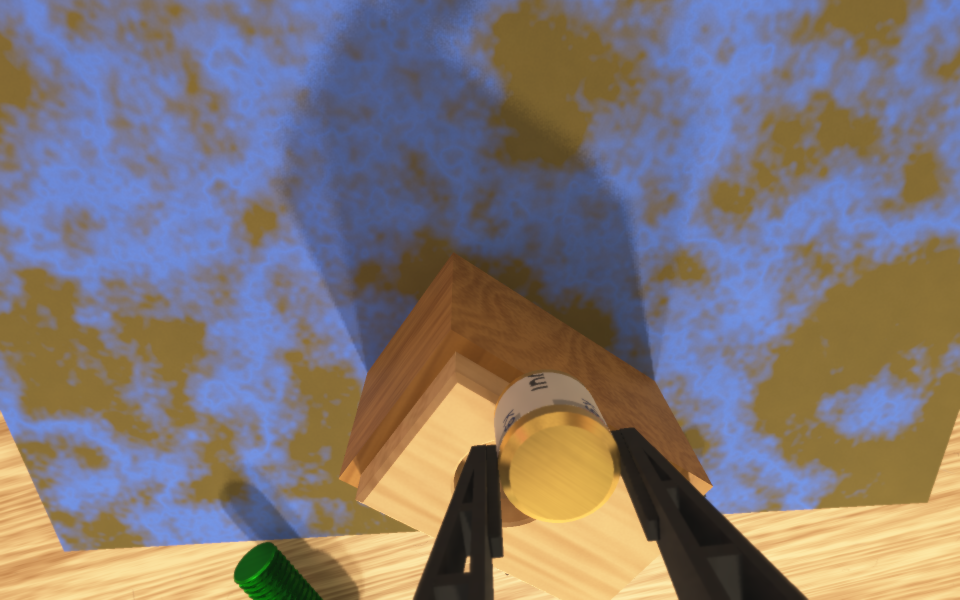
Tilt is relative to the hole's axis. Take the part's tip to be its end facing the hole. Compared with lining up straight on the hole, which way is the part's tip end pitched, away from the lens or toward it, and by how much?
Away from the lens, 10.7°

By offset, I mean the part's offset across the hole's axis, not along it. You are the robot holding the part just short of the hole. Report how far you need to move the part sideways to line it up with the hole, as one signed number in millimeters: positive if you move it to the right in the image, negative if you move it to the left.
-12 mm

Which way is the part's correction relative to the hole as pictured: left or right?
Left

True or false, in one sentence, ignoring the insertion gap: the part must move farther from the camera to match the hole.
True, it must move farther from the camera.
